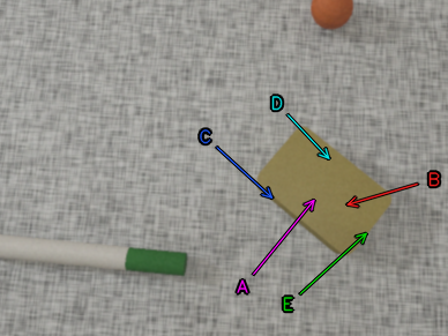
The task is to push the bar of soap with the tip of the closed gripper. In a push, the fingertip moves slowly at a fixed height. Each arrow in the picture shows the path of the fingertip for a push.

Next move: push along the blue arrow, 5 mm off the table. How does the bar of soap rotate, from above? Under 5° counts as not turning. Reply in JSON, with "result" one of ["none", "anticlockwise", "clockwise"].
{"result": "anticlockwise"}
